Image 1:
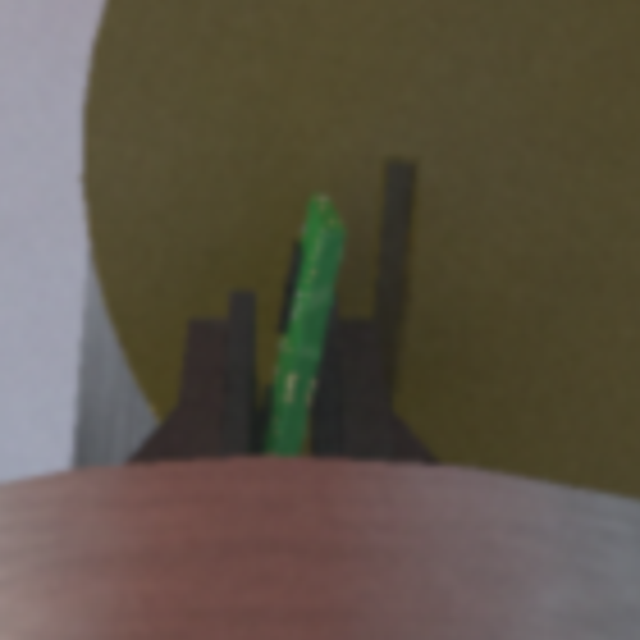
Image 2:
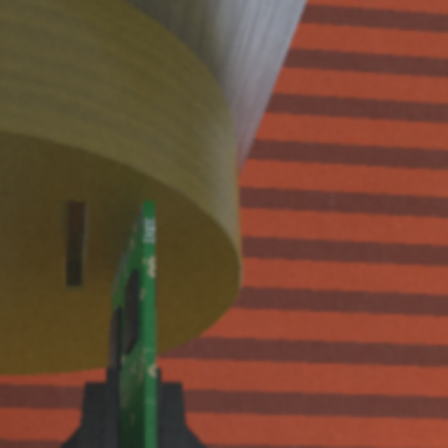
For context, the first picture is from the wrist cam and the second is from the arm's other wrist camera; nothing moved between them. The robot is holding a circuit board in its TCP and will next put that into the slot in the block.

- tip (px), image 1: (290, 337)
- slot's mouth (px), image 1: (387, 315)
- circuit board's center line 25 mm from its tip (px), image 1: (289, 378)
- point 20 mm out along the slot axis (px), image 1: (401, 344)
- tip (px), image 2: (130, 245)
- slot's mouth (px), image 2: (74, 251)
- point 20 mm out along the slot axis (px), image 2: (71, 358)
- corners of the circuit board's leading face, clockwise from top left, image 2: (144, 199), (154, 200), (120, 283), (111, 282)
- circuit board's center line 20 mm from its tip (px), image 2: (130, 354)
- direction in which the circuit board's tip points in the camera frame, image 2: [0.00, -0.94, 0.35]
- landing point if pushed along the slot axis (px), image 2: (130, 244)
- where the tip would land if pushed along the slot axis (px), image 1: (290, 337)
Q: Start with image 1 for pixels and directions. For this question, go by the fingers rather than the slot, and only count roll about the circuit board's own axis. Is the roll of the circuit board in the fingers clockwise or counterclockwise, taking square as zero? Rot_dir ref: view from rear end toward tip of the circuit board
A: clockwise
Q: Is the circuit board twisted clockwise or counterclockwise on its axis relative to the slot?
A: clockwise
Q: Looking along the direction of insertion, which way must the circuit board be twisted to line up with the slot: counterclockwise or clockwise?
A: counterclockwise
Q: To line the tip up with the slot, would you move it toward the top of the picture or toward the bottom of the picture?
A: up
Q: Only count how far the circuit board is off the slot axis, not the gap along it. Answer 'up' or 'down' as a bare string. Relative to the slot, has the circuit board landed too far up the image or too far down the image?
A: down
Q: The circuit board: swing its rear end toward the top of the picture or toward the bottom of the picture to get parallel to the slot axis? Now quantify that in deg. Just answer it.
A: 0 degrees
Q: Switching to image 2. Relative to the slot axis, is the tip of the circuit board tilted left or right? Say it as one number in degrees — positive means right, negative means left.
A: 0
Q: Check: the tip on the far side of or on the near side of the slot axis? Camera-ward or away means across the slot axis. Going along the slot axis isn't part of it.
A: near side
